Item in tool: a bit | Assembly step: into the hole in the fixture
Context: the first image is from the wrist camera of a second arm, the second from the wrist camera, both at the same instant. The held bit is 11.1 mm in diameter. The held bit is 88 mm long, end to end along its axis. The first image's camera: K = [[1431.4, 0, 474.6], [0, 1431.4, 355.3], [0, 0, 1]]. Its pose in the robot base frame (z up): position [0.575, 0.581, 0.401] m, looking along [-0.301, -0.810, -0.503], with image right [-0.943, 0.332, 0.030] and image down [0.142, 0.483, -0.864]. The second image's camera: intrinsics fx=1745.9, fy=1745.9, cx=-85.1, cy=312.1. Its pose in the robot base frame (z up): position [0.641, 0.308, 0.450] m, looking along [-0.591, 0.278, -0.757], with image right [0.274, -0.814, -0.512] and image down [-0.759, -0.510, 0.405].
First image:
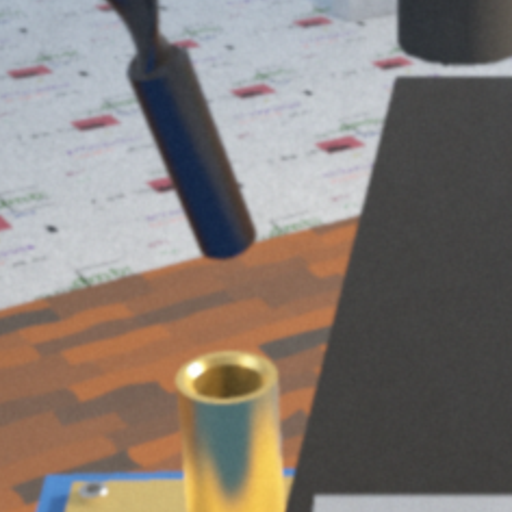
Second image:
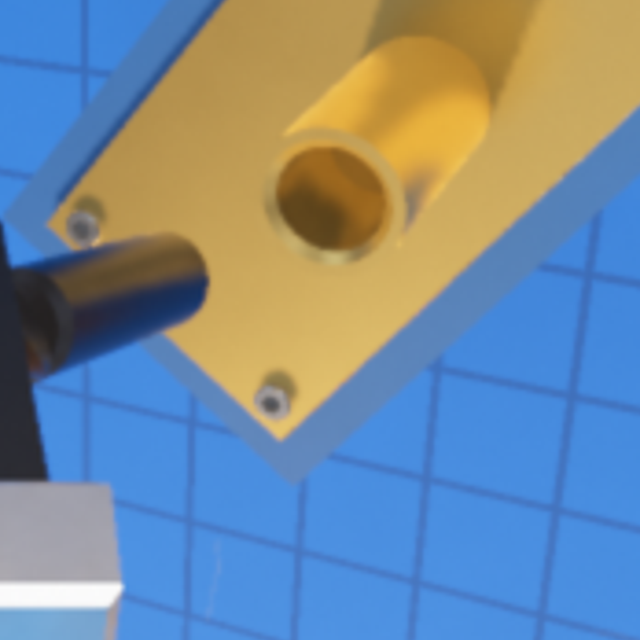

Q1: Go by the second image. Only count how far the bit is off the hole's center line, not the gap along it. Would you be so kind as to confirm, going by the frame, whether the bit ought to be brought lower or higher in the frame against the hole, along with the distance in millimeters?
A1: Lower, 1.6 mm

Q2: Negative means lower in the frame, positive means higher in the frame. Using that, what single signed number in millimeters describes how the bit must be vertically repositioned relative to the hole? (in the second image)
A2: -1.6 mm

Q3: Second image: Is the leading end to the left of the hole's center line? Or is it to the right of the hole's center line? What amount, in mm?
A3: 7.8 mm left

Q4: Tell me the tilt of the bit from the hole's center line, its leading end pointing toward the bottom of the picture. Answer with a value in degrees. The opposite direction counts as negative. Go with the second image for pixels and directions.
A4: 17

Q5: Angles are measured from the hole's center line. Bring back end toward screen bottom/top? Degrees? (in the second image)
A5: Toward screen bottom, 17°
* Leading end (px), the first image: (230, 245)
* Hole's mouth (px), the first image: (227, 376)
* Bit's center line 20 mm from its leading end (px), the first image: (194, 155)
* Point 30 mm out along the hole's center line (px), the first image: (218, 241)
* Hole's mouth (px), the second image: (326, 203)
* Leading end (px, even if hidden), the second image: (165, 278)
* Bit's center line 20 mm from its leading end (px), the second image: (96, 300)
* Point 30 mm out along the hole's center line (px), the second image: (237, 298)
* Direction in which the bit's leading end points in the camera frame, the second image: [0.48, -0.13, 0.87]
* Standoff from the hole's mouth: 32.7 mm
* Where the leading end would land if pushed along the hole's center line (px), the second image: (268, 178)
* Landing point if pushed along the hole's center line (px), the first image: (239, 395)

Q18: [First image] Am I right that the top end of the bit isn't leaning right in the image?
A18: Yes

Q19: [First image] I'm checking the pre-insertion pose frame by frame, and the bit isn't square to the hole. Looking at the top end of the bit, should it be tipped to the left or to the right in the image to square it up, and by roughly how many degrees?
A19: To the right, about 15°
